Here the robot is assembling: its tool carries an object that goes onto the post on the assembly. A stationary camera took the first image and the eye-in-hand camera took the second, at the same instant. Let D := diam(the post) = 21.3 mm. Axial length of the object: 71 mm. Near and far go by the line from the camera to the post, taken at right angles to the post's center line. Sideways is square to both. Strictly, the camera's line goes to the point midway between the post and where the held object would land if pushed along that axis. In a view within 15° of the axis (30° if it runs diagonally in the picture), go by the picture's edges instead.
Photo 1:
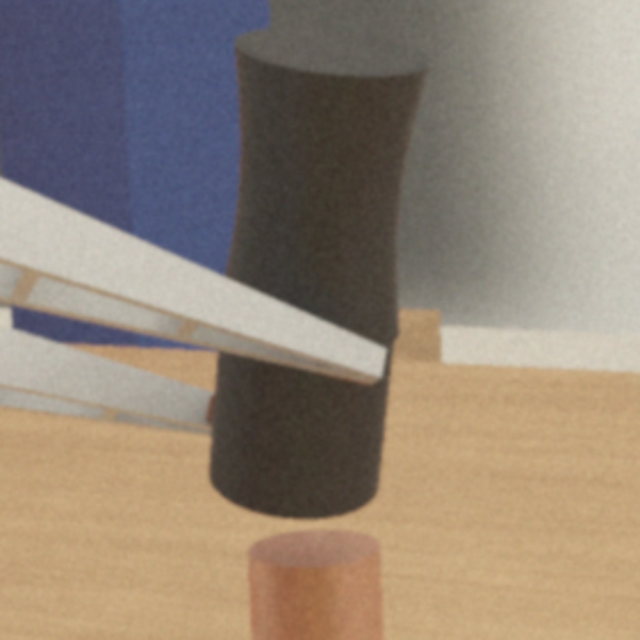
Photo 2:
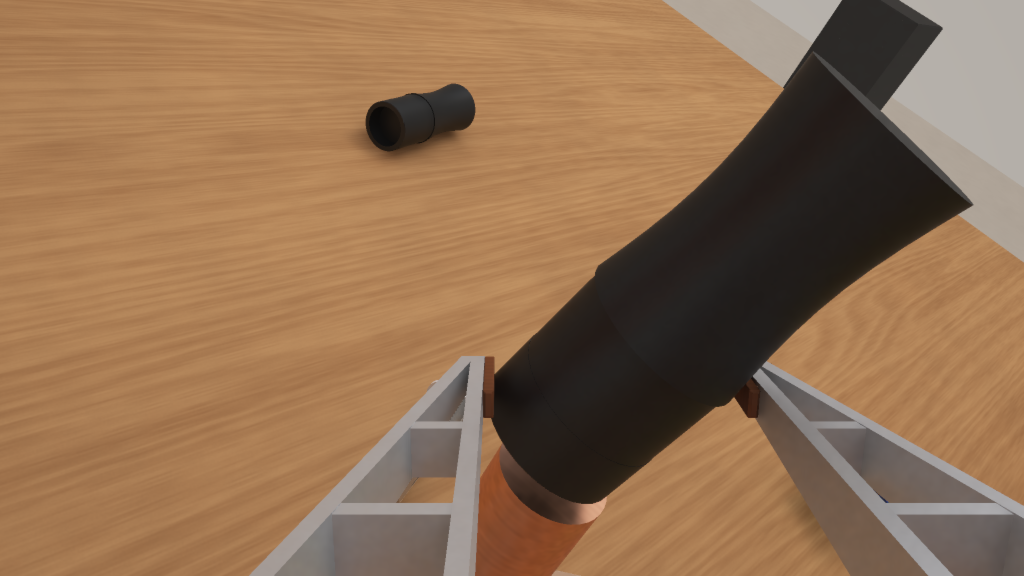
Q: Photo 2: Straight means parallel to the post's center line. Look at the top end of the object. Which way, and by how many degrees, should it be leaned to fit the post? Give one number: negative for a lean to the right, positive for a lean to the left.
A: +12°
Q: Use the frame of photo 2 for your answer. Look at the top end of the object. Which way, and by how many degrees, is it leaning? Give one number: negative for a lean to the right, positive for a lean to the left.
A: -12°
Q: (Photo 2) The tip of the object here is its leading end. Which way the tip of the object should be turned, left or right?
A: It should be turned to the right.
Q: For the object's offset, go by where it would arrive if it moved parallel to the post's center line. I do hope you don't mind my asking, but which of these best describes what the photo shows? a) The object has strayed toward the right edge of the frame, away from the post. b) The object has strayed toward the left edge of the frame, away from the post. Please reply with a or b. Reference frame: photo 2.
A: b
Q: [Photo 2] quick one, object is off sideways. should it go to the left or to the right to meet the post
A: to the right
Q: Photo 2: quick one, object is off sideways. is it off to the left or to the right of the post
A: to the left
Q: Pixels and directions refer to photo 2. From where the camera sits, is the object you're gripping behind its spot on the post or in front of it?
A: In front
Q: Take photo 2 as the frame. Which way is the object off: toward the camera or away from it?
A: Toward the camera, 3.5 mm.
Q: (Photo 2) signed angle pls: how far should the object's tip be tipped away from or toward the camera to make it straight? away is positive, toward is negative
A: +9°
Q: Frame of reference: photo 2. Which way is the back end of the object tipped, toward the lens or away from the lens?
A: Away from the lens
